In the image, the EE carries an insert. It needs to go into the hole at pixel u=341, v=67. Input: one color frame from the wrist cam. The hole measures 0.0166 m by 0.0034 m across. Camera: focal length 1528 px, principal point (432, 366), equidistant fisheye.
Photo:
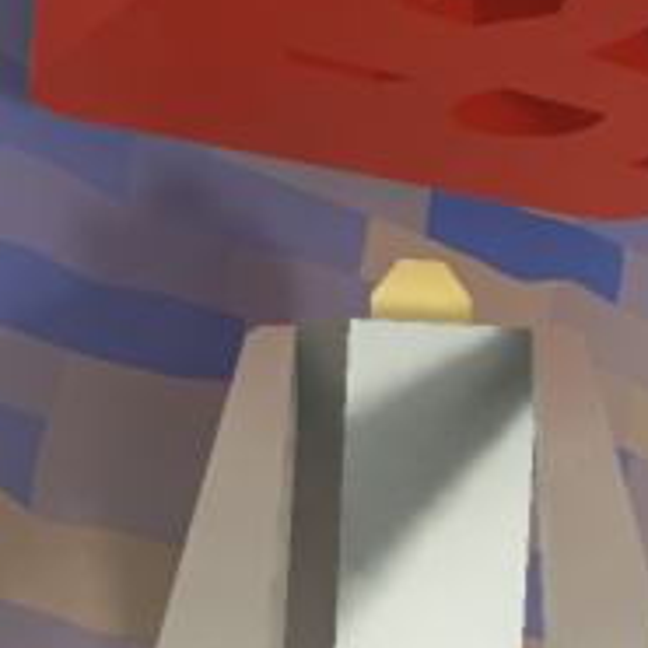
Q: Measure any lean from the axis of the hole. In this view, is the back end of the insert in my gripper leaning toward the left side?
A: Yes

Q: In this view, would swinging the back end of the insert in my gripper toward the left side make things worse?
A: Yes

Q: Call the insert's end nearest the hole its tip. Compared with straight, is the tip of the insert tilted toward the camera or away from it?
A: The tip is tilted 11° toward the camera.

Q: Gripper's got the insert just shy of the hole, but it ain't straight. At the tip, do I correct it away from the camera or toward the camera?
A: Away

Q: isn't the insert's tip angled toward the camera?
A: yes

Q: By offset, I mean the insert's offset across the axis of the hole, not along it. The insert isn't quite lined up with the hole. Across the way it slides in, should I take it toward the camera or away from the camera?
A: toward

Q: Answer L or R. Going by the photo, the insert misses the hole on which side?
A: R
